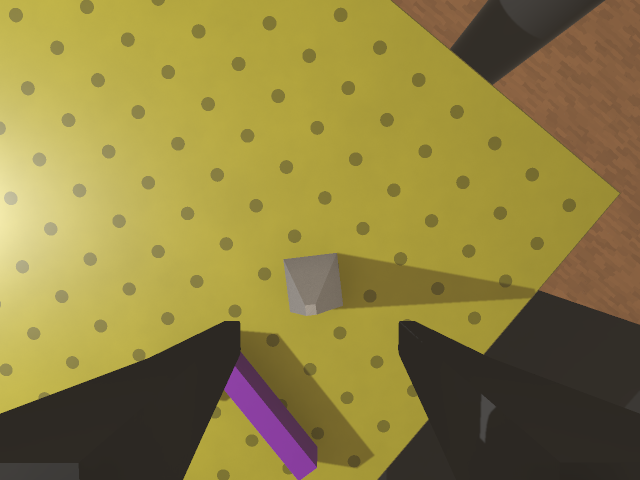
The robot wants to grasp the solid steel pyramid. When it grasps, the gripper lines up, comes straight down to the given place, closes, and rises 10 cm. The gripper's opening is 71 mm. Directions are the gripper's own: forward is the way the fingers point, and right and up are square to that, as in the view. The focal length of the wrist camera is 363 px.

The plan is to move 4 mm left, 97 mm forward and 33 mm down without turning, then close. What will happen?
The fingers miss it, and close on air.

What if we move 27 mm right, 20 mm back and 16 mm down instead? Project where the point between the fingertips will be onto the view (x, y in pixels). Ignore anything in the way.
(388, 392)

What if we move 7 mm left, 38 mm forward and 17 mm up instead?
(306, 283)

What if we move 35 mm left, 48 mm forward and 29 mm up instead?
(259, 260)

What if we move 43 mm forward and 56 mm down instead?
(319, 406)
